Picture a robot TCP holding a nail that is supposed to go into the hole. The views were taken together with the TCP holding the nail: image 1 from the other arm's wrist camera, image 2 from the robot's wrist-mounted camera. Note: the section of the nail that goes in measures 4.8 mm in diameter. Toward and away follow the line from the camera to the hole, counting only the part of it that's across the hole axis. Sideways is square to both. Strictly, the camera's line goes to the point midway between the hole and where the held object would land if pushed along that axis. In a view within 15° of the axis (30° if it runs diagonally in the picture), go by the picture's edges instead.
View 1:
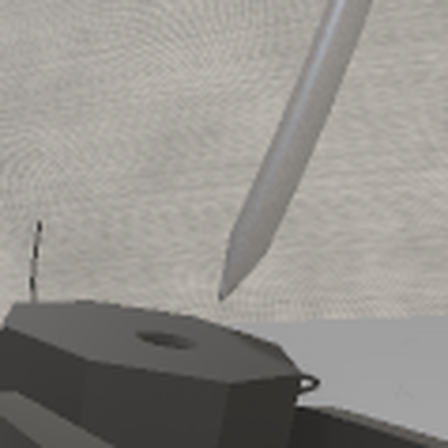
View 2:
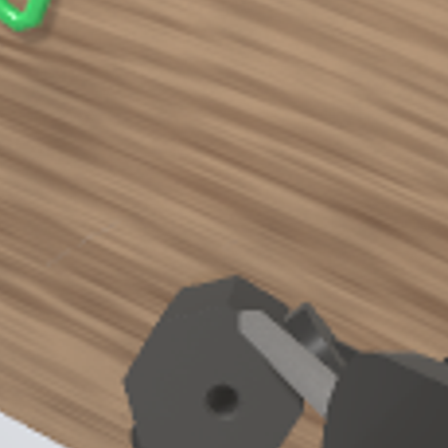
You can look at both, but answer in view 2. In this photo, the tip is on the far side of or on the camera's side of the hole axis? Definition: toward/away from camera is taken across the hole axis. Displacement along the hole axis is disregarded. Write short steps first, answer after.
View 2: tip at (242,313), hole at (223,402)
View 1: tip at (220,300), hole at (167,340)
Let g be the gap along the axis, d the offset away from view 2's camera, and s the offset to the right in view 2
s ≈ -0.8 mm
In view 2 it looks -14.7 mm out along the axis: 0.31 g + 0.95 d + 0.01 s = -14.7
In view 1 it looks 5.4 mm out along the axis: 0.98 g - 0.18 d - 0.07 s = 5.4
Solving: g = 2.5 mm, d = -16.3 mm
Answer: camera's side
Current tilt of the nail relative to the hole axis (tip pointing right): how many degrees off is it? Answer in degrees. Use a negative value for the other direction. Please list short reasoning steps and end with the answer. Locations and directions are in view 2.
Tip at (242,313)
30 mm back along its center line: (298,366)
If it were straight, that would be at (228,361)
The difference has a component of 69.2 px right
At about 7.51 px/mm, that's 69.2 / 7.51 = 9.2 mm
Its back end leans asin(9.2 / 30) = 18° that way, so its tip points left
Answer: -18
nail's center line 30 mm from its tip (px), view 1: (328,57)
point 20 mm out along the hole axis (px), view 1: (194,133)
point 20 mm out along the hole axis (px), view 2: (212,442)
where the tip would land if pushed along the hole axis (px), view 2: (243,310)
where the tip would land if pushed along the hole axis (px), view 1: (216,322)
